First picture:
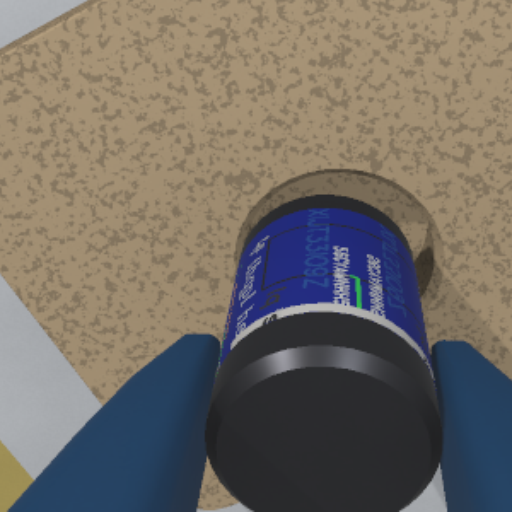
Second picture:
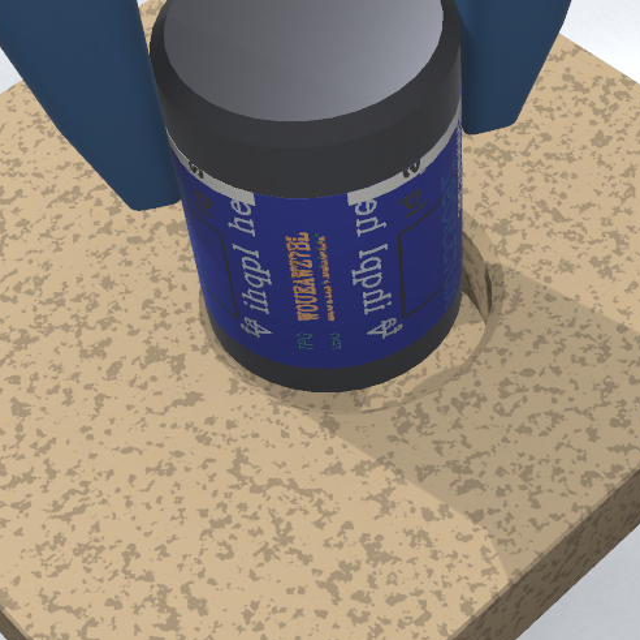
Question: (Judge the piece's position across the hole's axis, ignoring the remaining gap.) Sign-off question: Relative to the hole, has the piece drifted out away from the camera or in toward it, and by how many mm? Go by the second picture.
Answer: In toward the camera, 1.4 mm
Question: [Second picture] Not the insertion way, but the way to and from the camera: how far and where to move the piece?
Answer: 1.4 mm farther from the camera
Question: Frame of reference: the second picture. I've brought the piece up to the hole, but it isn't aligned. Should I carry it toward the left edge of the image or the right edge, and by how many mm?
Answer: The right edge, 2.4 mm
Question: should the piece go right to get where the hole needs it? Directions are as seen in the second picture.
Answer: yes
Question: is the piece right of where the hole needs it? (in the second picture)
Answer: no
